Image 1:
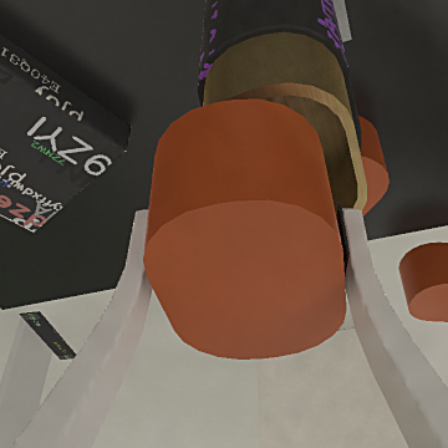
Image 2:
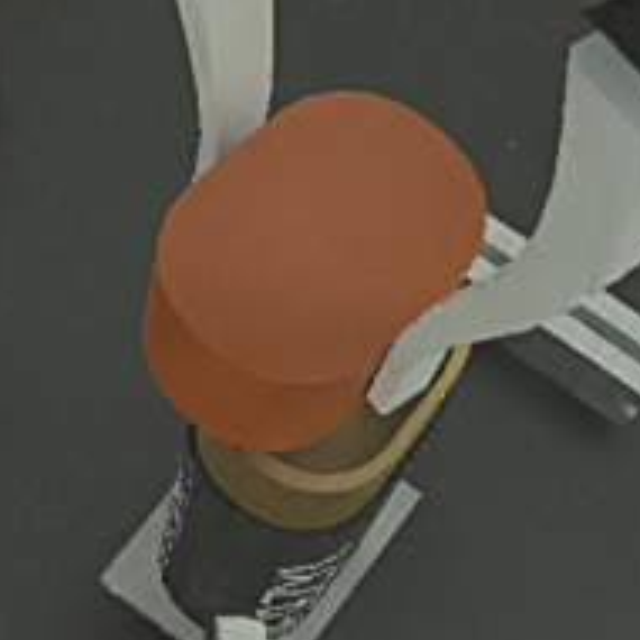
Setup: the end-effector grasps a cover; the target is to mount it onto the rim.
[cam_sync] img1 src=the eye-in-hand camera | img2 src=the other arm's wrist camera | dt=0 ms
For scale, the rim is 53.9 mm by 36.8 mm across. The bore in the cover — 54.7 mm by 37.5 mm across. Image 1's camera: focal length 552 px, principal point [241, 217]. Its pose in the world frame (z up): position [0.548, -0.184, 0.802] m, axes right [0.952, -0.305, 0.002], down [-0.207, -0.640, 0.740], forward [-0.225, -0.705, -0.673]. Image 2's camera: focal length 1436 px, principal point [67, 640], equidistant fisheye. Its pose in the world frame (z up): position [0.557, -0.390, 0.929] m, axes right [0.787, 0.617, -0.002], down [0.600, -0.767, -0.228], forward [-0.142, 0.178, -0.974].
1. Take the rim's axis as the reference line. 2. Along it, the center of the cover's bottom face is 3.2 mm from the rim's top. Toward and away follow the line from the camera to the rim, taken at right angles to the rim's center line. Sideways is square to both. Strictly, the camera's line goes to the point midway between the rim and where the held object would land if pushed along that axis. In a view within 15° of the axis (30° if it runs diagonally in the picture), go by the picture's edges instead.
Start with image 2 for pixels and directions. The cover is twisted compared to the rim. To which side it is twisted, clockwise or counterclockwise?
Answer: Clockwise

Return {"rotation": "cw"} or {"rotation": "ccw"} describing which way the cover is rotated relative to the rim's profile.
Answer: {"rotation": "cw"}

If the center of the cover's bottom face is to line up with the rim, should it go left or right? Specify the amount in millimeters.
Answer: Right, 11 mm

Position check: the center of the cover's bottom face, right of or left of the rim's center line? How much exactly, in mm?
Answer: Left, 11 mm

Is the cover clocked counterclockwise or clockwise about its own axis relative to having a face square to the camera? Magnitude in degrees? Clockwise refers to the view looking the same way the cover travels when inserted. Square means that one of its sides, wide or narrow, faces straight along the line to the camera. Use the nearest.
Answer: Clockwise, 23°

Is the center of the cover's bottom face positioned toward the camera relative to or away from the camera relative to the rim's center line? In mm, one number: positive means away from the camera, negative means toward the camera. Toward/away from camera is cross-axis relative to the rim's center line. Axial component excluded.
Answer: 3

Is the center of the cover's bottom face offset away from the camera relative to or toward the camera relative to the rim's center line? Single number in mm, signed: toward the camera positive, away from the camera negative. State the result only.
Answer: -3

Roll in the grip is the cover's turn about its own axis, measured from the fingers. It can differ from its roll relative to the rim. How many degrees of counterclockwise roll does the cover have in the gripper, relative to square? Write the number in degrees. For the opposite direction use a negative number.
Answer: 9

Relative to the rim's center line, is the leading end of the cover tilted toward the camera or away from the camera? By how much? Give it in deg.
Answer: Away, 1°
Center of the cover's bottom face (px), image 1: [246, 193]
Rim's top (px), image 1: [287, 174]
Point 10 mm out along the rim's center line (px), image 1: [290, 203]
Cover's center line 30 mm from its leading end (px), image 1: [251, 291]
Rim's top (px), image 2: [342, 354]
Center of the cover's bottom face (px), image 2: [294, 310]
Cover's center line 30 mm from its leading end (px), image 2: [326, 230]
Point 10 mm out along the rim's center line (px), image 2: [352, 330]
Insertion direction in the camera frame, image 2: [0.00, 0.23, 0.97]
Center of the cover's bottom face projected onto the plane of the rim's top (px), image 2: [292, 319]
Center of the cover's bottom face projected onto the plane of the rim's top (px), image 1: [246, 184]

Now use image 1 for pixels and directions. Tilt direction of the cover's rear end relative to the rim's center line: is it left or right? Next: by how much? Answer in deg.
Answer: Right, 2°

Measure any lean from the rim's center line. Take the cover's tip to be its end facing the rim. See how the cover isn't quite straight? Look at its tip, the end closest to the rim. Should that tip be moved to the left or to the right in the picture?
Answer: Right
